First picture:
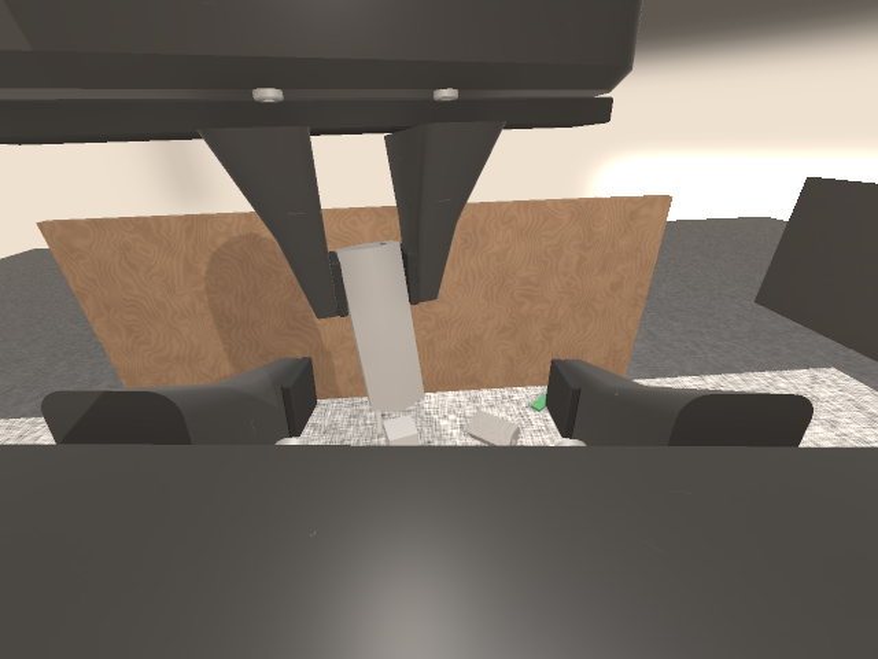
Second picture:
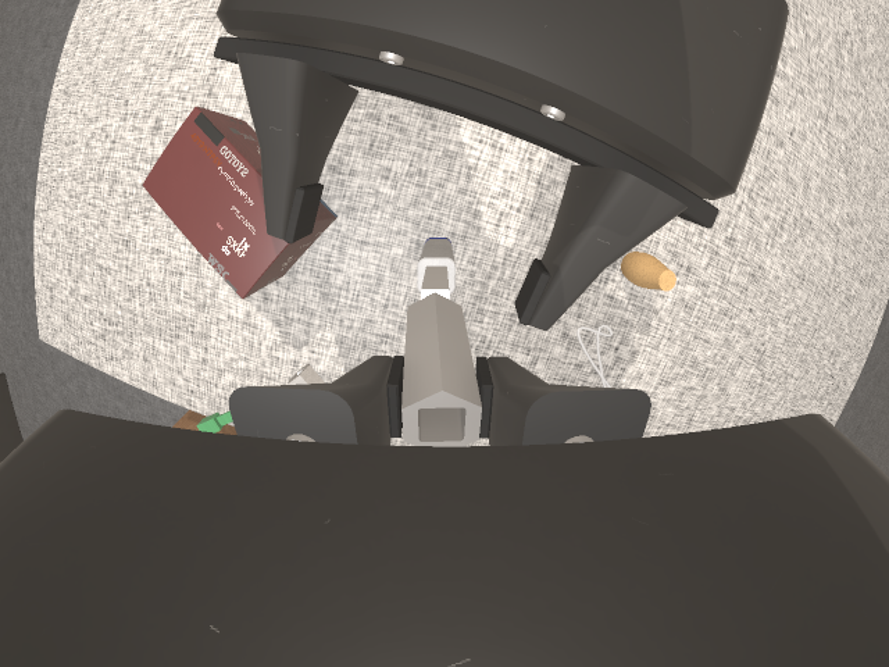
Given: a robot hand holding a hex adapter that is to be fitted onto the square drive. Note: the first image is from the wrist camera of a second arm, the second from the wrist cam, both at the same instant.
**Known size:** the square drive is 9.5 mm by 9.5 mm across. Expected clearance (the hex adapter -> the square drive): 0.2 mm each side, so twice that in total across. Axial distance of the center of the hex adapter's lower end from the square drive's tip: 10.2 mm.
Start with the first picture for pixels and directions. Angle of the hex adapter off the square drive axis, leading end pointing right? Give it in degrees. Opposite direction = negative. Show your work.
Leading end at (395, 397)
30 mm back along its center line: (378, 306)
If it were straight, that would be at (386, 311)
The difference has a component of 8.5 px left
At about 3.56 px/mm, that's 8.5 / 3.56 = 2.4 mm
Its rear end leans asin(2.4 / 30) = 5° that way, so its leading end points right
Answer: 5
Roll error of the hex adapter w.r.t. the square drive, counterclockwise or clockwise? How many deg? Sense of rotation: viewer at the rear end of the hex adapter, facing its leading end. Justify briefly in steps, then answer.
Across its leading end, its midline runs from (370, 404) to (420, 390)
Matched to the square drive, that would run from (370, 404) to (420, 390)
So it's rolled about 0°
Answer: 0°
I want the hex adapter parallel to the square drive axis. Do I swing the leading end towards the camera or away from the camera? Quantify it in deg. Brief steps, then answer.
If it were straight, the hex adapter would be seen about 52° from end-on
It's seen about 62° from end-on
Its rear end leans 62 - 52 = 10° away from the camera, so its leading end points towards the camera
Answer: 10° away
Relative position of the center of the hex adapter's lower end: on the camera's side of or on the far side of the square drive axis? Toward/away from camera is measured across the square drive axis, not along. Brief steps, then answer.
The first picture: leading end at (395, 397), square drive at (400, 427)
The second picture: leading end at (434, 319), square drive at (434, 303)
Let g be the gap along the axis, d the offset away from the first picture's camera, and s the offset to the right in the first picture
s ≈ -0.5 mm
In the first picture it looks 9.2 mm out along the axis: 0.74 g + 0.67 d = 9.2
In the second picture it looks 5.1 mm out along the axis: 0.27 g + 0.96 d - 0.12 s = 5.1
Solving: g = 10.3 mm, d = 2.4 mm
Answer: Far side
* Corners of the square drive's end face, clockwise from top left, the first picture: (382, 421), (410, 414), (418, 433), (389, 440)
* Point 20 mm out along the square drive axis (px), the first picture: (395, 376)
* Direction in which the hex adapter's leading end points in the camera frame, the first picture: [0.13, 0.93, 0.34]
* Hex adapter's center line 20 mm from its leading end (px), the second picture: (436, 354)
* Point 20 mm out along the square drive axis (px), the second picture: (433, 321)
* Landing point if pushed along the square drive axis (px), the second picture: (435, 310)
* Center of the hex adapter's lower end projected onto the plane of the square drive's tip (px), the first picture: (398, 422)
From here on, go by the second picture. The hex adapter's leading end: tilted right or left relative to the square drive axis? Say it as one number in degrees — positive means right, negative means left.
-3
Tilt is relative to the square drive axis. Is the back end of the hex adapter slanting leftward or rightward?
It slants rightward.
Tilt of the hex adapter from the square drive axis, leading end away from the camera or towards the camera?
Towards
